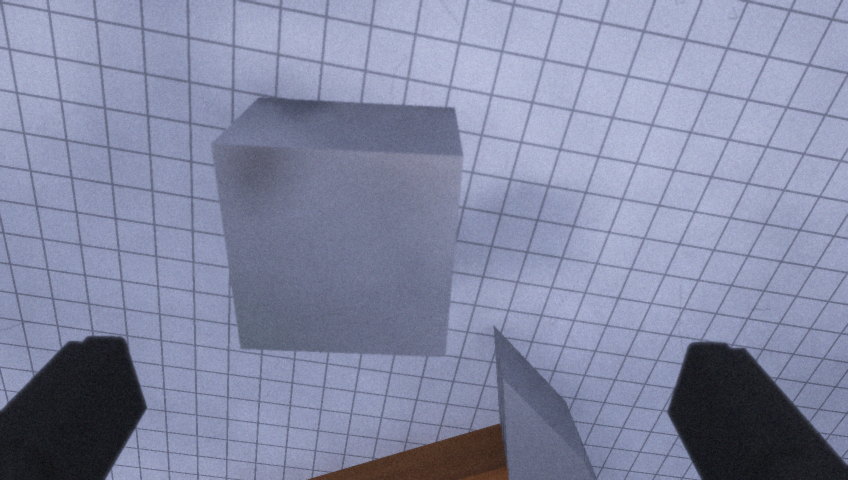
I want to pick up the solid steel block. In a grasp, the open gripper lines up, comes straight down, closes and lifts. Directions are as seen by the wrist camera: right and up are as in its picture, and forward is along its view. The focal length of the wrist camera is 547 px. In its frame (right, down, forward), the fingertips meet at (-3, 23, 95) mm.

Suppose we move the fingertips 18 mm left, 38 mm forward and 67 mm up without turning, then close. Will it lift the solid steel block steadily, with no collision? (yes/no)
no

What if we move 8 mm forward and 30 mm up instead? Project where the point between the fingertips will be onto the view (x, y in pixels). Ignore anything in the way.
(409, 205)

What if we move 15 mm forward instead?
(409, 357)

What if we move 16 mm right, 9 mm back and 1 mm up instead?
(509, 384)

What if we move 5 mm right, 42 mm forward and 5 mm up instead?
(430, 313)
